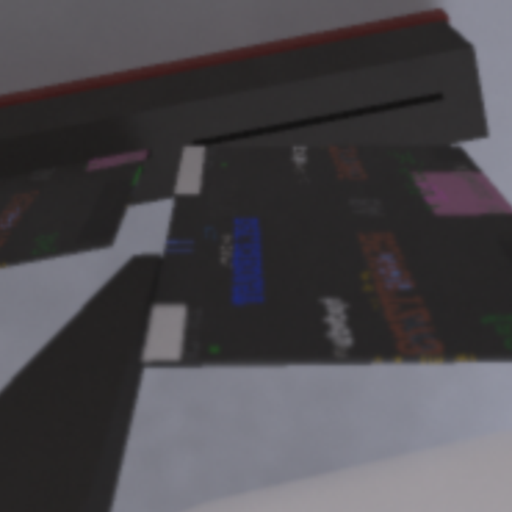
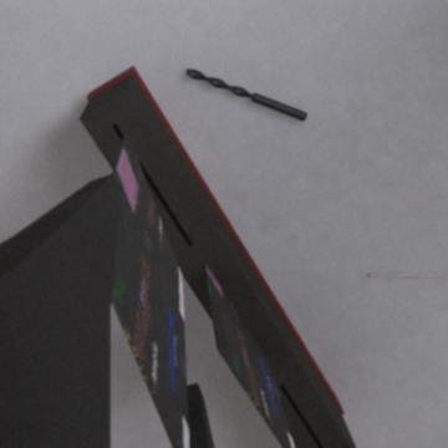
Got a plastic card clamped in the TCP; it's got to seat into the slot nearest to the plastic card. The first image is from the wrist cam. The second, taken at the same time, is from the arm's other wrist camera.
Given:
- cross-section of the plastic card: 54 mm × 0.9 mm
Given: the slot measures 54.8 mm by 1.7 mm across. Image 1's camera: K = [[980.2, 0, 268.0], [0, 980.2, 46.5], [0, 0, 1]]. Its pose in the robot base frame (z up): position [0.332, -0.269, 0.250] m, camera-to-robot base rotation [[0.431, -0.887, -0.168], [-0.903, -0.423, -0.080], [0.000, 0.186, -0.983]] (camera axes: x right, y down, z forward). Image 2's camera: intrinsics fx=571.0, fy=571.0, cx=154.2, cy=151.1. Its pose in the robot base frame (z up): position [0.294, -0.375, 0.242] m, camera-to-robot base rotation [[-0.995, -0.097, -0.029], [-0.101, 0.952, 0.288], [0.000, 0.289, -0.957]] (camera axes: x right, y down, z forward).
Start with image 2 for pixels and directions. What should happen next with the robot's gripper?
Roll the plastic card 11° counterclockwise, as seen from its tail end. Then guide it straight in.
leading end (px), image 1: (322, 147)
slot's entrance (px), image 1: (317, 120)
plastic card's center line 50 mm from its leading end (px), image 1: (352, 241)
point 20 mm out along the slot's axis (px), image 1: (322, 147)
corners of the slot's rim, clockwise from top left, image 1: (194, 140), (440, 92), (441, 100), (196, 148)
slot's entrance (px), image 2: (153, 187)
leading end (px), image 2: (154, 206)
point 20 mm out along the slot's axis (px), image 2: (153, 208)
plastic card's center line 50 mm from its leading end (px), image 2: (149, 279)
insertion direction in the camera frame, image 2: [0.00, -0.29, 0.96]
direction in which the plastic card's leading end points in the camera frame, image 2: [0.03, -0.27, 0.96]
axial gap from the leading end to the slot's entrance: 19.3 mm
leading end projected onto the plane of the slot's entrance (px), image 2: (154, 186)
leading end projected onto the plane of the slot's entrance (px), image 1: (317, 122)
